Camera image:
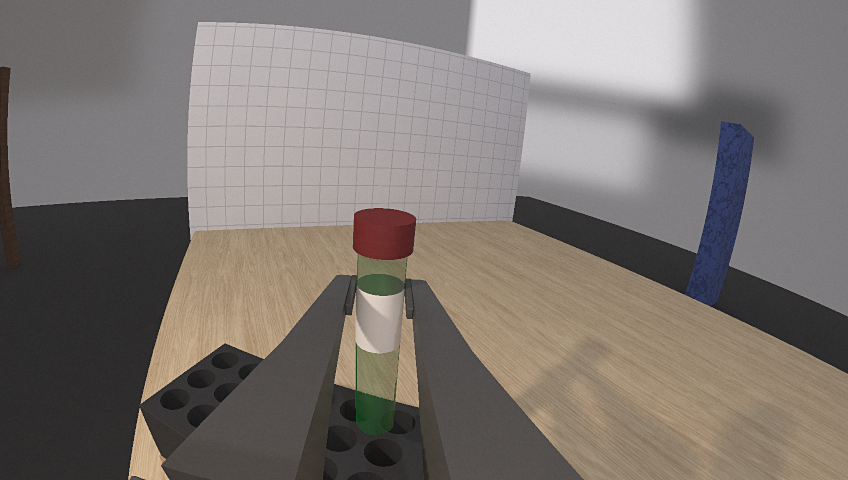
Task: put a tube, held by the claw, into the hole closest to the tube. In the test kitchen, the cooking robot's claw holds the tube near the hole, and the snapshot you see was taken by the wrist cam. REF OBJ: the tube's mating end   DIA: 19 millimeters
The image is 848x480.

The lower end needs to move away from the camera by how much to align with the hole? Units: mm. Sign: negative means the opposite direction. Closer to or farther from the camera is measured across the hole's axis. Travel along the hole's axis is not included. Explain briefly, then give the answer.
Lower end at (374, 422), hole at (383, 452)
Gap along the axis ≈ 23.9 mm
Pushed straight in, it lands at (374, 452)
Its miss has a component of 0.3 px toward the camera
Scale that way ≈ 1.34 px/mm
Offset = 0.3 / 1.34 = 0.2 mm
So: 0.2

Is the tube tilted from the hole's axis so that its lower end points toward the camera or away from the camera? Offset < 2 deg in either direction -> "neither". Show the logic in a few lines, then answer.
Lower end at (374, 422)
50 mm back along its center line: (377, 345)
If it were straight, that would be at (378, 342)
The difference has a component of 3.1 px toward the camera
At about 1.26 px/mm, that's 3.1 / 1.26 = 2.5 mm
Its tail end leans asin(2.5 / 50) = 3° that way, so its lower end points away from the camera
So: away
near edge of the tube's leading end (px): (374, 435)
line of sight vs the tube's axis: 42 deg
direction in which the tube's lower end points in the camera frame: [-0.10, 0.94, 0.31]
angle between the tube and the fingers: 90 deg
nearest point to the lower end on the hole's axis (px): (384, 423)
